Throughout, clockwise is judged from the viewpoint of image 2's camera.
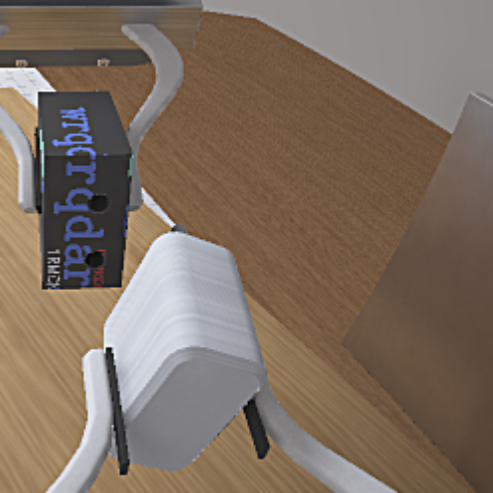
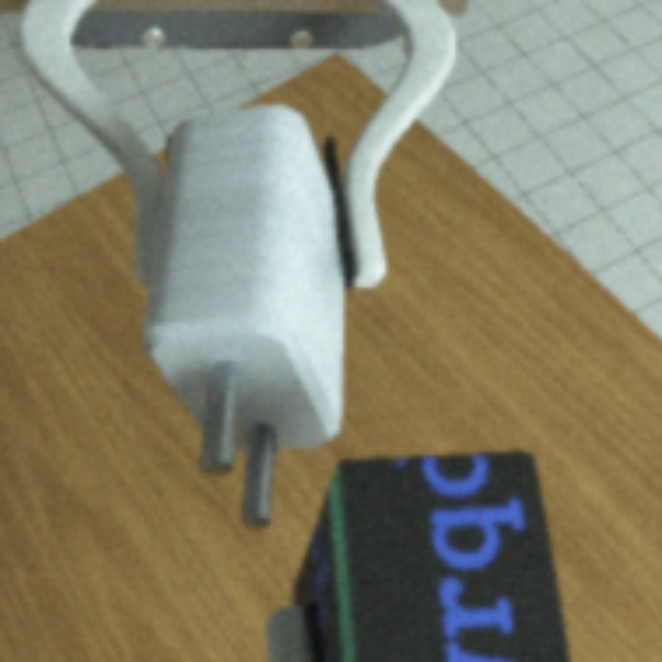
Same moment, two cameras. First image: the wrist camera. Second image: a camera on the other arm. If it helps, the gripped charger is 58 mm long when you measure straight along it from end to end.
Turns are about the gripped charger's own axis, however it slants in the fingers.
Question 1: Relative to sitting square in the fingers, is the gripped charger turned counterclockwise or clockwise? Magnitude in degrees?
Counterclockwise, 21 deg

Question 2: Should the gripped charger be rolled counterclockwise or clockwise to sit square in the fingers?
Clockwise

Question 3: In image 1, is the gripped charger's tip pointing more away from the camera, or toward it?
Away
